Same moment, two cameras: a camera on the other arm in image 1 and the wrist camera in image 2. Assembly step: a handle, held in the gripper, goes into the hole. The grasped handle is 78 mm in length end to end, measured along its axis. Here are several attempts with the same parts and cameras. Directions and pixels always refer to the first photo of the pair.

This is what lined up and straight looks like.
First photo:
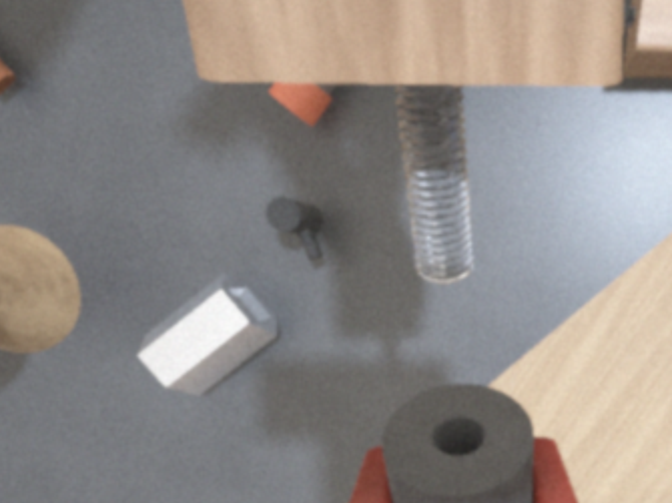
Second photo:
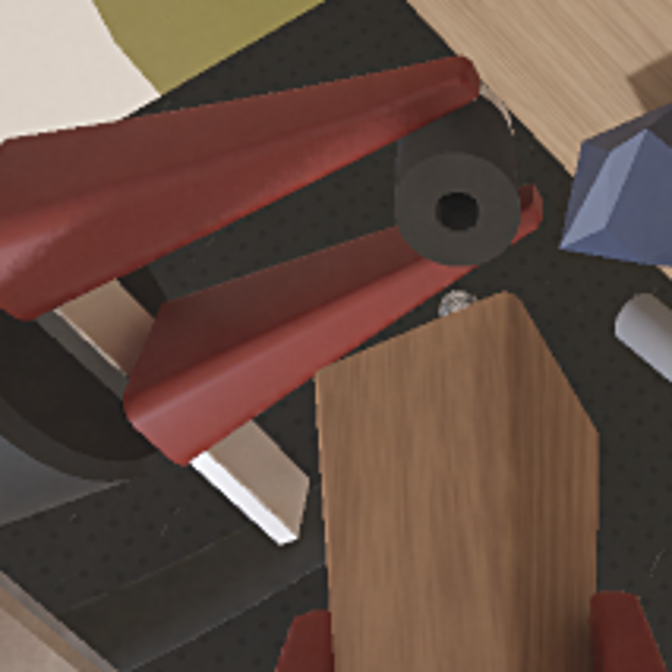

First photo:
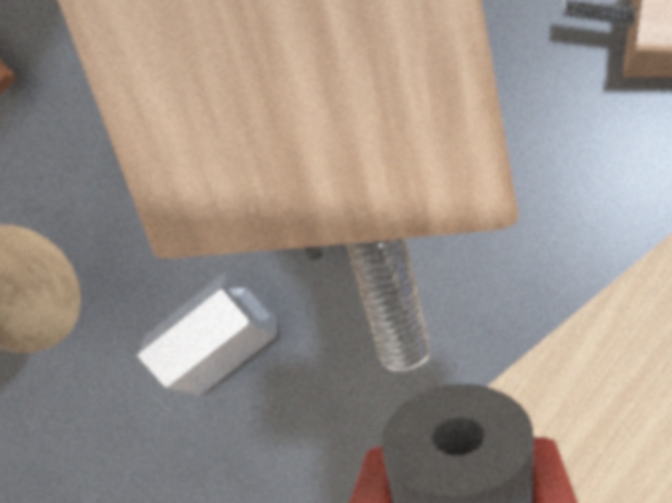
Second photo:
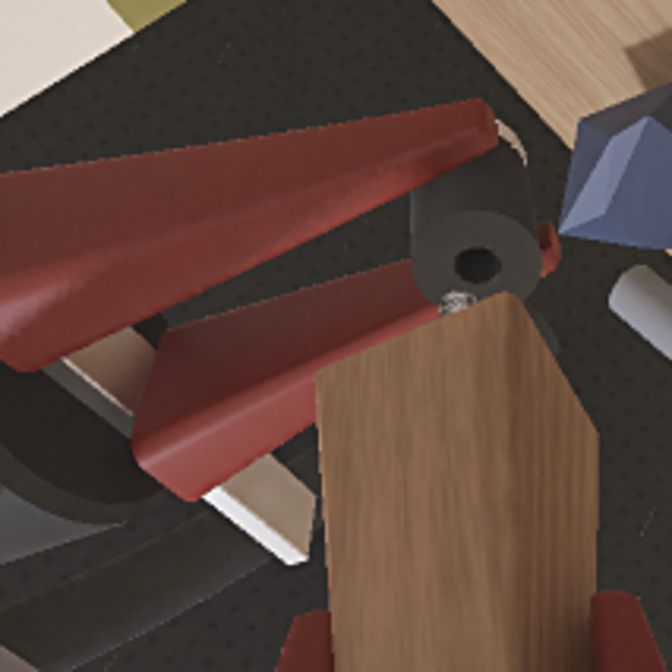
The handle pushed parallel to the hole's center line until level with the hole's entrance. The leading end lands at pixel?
[418, 442]
